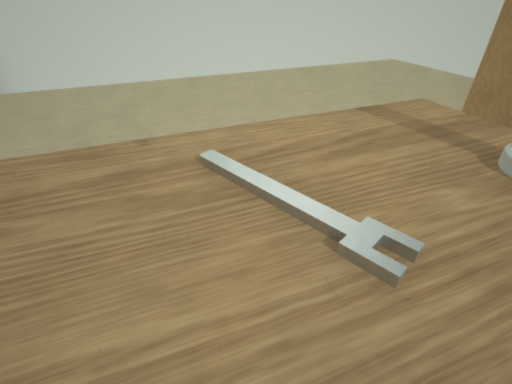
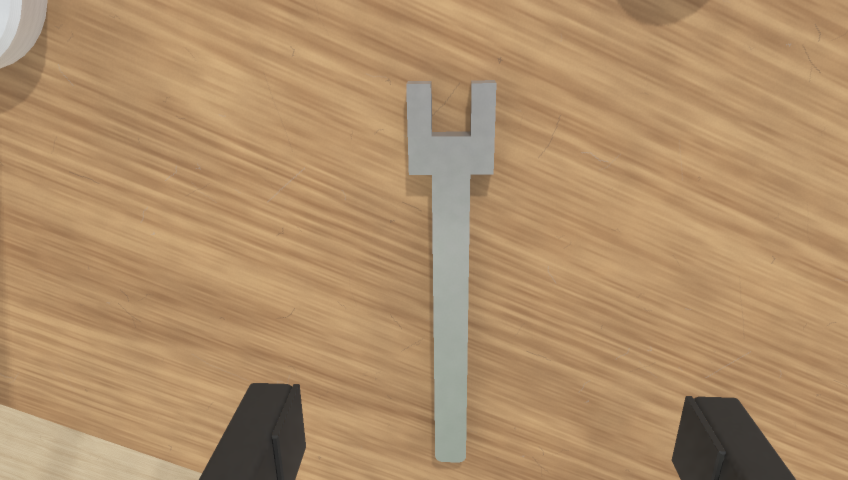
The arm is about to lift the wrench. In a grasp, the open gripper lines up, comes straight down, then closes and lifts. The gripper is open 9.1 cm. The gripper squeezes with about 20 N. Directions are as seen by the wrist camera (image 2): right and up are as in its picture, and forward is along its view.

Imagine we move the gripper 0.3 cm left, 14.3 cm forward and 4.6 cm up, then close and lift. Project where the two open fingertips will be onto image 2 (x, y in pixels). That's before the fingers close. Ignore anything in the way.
[359, 235] and [541, 238]

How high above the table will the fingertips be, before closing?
2.1 cm

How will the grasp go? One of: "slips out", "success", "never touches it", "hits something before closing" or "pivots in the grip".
never touches it

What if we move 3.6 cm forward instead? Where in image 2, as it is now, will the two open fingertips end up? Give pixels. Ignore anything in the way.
[327, 379] and [622, 388]

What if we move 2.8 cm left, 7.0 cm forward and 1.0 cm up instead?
[270, 330] and [515, 337]

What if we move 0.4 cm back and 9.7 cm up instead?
[300, 17] and [685, 17]

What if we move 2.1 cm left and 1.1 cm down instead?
[216, 462] and [588, 476]
